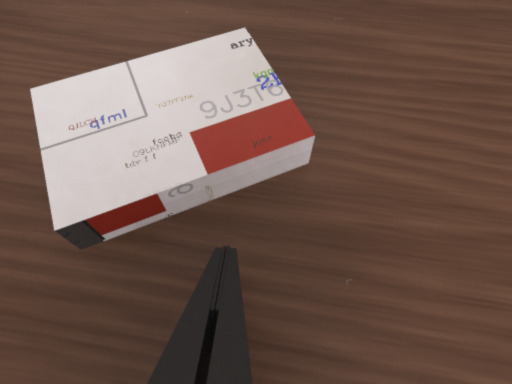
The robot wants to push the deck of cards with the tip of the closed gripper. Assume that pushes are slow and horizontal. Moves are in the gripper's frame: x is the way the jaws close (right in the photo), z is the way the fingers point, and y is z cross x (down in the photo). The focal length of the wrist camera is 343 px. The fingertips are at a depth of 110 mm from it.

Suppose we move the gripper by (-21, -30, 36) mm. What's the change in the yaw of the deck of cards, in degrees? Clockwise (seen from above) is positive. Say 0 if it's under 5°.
0

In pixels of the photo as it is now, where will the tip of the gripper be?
(179, 143)

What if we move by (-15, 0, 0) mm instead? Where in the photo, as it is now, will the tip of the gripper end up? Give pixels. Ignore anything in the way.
(179, 263)

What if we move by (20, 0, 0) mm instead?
(288, 264)
